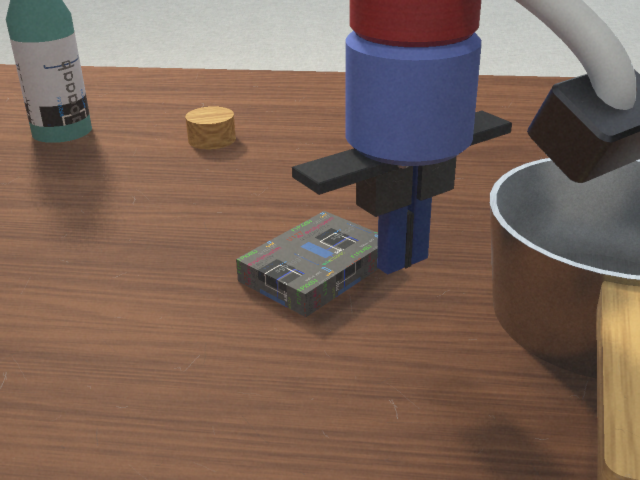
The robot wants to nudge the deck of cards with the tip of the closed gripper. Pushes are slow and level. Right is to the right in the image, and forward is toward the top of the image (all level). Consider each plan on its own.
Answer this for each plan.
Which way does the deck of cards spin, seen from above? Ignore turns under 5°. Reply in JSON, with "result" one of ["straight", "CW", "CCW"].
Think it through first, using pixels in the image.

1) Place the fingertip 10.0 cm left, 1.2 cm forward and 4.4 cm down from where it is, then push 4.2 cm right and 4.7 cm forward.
Center of mass: (315, 259)
Path: (221, 321) to (297, 275)
The line of the push goes through the center of mass.
That leaves almost no lever to turn it.
Answer: {"result": "straight"}

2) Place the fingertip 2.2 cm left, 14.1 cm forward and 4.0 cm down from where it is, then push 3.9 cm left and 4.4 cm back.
Center of mass: (315, 259)
Path: (351, 205) to (294, 237)
Looking along the push, its line passes 2.8 cm right of the center of mass.
Pushing on the right turns it counterclockwise.
Answer: {"result": "CCW"}

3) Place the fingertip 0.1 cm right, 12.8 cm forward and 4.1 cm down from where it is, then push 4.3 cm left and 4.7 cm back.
Center of mass: (315, 259)
Path: (384, 215) to (324, 251)
Looking along the push, its line passes 0.2 cm right of the center of mass.
That leaves almost no lever to turn it.
Answer: {"result": "straight"}
